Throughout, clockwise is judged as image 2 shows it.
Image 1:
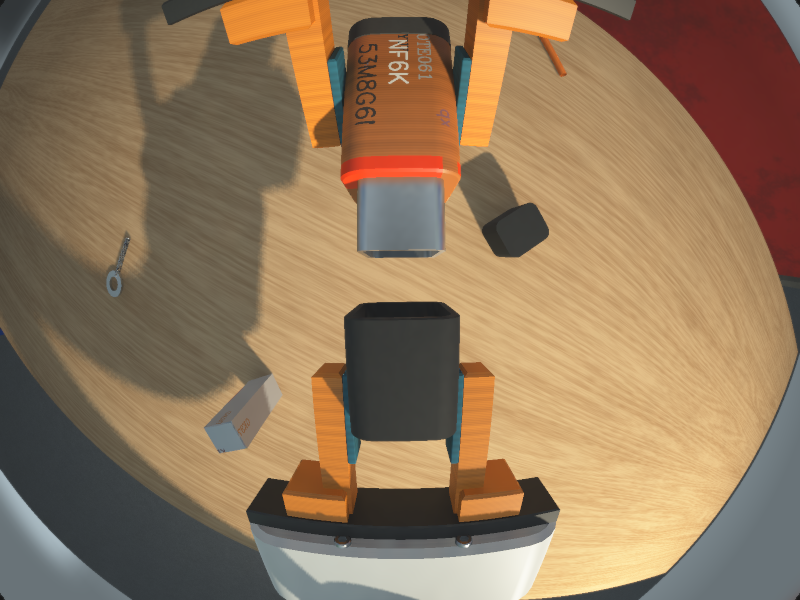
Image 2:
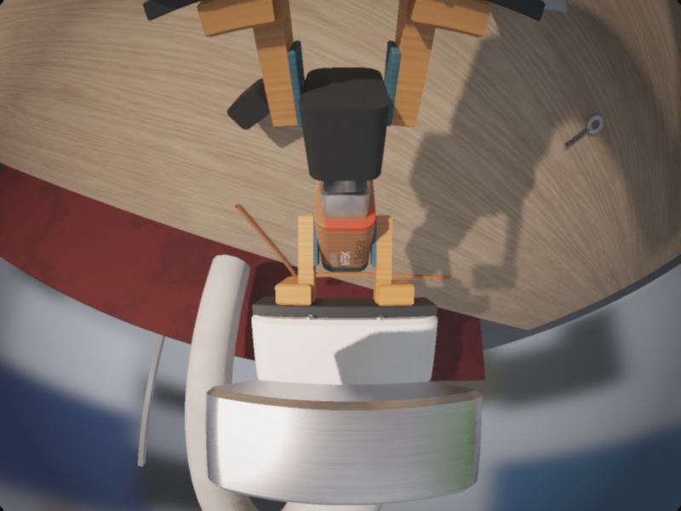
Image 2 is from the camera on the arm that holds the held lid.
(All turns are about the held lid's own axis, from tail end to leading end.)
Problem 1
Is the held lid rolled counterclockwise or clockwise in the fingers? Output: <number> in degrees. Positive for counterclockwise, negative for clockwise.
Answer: 0
